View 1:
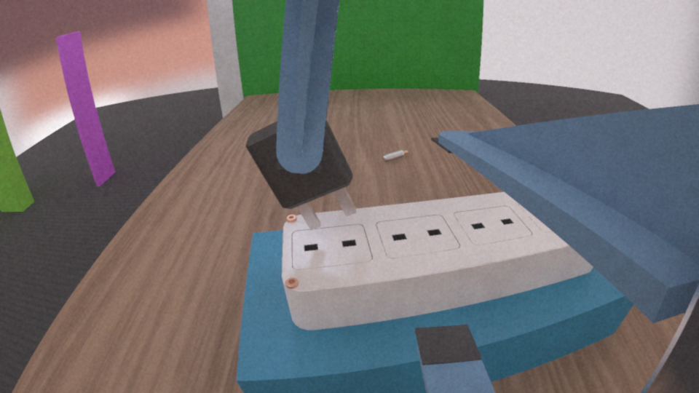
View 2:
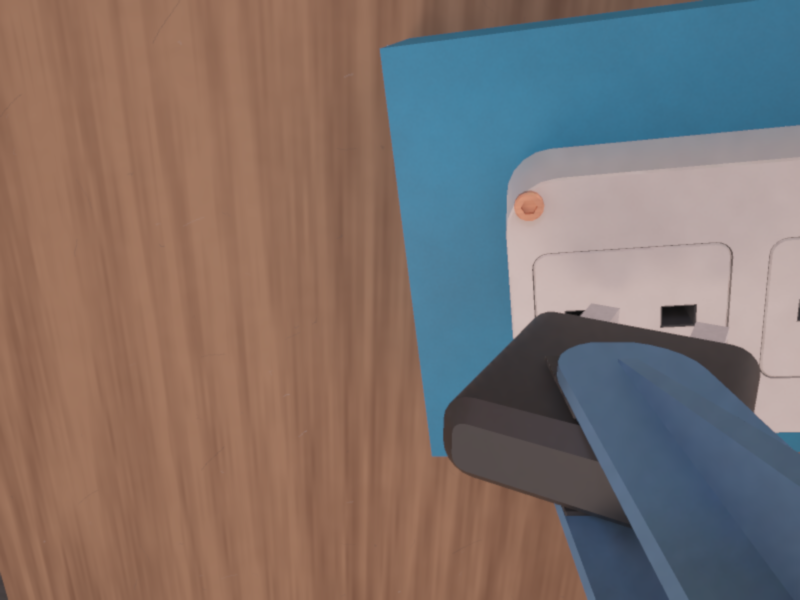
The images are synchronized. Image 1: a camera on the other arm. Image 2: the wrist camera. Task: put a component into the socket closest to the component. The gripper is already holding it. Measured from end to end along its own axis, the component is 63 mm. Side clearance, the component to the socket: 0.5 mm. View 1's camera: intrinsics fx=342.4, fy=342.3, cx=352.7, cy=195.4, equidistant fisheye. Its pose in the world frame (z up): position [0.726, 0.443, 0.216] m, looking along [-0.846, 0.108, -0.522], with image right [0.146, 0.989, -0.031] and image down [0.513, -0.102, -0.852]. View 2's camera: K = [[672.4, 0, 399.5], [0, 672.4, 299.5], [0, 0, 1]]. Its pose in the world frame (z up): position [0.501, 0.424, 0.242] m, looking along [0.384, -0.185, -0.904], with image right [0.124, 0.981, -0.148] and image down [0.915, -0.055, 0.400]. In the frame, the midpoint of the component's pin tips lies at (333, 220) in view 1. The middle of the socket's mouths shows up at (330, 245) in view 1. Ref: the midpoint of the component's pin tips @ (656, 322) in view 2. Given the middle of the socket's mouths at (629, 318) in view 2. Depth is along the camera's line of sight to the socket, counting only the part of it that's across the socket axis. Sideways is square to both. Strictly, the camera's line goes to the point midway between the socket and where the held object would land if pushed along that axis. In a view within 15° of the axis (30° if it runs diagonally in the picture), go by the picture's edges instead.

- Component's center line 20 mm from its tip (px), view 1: (317, 191)
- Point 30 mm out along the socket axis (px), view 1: (326, 201)
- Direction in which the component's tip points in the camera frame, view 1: [0.40, 0.79, 0.46]
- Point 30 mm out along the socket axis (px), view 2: (653, 382)
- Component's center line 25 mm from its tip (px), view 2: (630, 369)
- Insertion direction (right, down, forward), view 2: [0.15, -0.40, 0.90]
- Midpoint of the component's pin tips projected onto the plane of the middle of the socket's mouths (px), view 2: (645, 297)
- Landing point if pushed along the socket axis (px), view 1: (335, 239)
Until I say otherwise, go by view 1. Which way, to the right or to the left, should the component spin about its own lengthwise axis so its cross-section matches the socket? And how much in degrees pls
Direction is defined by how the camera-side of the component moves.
5.6 degrees right
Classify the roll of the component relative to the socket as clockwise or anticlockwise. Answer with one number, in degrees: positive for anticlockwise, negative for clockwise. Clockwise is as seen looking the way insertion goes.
-5.6
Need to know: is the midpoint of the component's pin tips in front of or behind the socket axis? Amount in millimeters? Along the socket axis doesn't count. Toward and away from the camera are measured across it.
5.4 mm behind
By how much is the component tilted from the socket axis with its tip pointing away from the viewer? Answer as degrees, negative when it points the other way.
-3.8
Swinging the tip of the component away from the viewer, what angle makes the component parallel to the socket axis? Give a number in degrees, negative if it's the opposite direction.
3.8
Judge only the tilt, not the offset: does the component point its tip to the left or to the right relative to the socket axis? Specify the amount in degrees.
21.3 degrees right
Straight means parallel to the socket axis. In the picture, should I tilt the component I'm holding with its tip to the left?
Yes
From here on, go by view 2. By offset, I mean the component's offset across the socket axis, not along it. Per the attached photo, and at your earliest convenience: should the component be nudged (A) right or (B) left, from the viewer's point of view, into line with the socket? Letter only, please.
B
